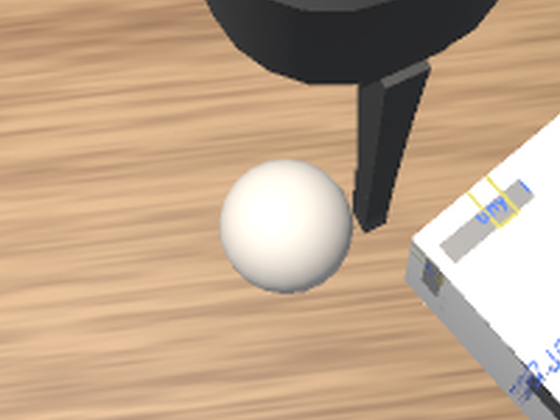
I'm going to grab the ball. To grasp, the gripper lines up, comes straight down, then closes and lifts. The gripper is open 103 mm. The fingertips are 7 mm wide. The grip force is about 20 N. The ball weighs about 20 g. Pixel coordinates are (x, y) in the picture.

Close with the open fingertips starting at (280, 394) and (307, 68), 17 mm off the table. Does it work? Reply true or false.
true
